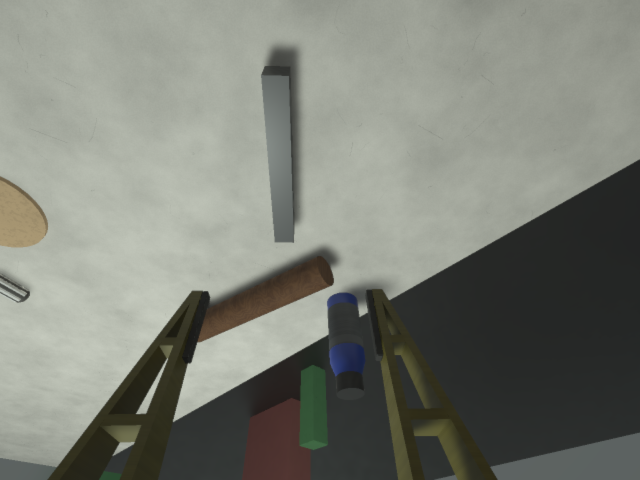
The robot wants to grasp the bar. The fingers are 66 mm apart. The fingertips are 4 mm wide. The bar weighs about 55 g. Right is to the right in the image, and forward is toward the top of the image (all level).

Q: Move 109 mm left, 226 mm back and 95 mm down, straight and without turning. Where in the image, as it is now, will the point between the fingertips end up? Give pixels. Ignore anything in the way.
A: (207, 357)

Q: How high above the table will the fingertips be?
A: 68 mm

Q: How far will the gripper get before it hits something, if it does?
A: All the way

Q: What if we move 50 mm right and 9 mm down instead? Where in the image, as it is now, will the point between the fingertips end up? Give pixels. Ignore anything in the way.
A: (400, 274)

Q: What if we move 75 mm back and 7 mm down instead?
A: (297, 364)
